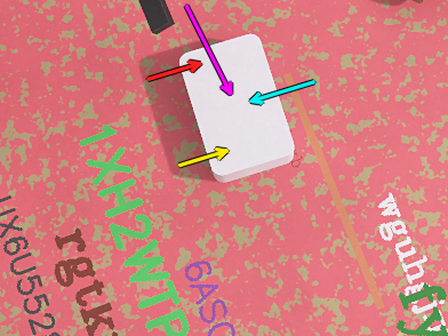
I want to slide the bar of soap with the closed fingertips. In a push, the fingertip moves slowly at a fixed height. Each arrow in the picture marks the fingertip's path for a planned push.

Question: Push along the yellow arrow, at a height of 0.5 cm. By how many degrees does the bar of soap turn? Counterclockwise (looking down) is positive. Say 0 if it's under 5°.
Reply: 18
